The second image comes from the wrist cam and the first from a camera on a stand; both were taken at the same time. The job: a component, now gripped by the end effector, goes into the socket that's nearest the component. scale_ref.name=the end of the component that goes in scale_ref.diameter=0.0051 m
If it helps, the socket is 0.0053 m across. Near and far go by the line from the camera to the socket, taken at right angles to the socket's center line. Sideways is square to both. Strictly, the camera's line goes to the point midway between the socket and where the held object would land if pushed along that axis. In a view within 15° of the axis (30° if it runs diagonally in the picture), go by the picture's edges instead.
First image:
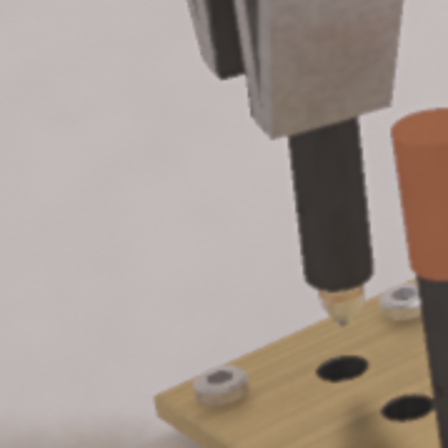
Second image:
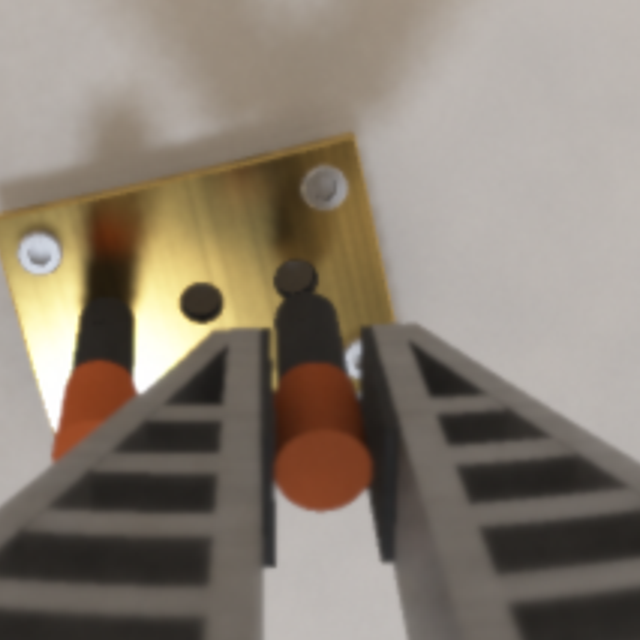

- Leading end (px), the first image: [344, 320]
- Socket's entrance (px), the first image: [342, 368]
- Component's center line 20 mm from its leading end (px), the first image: [327, 167]
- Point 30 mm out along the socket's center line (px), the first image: [304, 128]
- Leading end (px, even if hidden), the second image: [303, 303]
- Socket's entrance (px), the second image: [296, 280]
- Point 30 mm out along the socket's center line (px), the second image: [333, 369]
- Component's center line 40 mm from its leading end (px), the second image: [320, 449]
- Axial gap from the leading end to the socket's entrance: 6 mm
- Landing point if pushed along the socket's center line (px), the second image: [298, 288]
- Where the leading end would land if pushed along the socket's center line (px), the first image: [351, 364]
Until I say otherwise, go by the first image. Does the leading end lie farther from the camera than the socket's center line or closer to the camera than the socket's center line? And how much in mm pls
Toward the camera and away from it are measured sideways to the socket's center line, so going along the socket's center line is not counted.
Farther, 1 mm
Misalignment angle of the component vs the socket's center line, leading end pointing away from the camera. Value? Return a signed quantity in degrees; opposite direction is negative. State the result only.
5
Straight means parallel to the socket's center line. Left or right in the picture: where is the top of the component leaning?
Right
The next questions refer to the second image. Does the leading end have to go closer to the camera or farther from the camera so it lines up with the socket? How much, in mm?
Closer, 1 mm
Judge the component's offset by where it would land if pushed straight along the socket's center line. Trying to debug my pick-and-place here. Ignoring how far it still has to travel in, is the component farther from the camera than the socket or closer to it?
Farther
